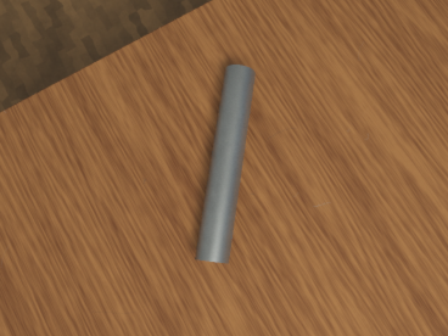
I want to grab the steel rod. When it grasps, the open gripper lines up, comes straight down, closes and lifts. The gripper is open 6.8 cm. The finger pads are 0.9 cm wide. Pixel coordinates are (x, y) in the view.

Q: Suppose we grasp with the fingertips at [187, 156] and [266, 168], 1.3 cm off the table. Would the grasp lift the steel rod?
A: Yes
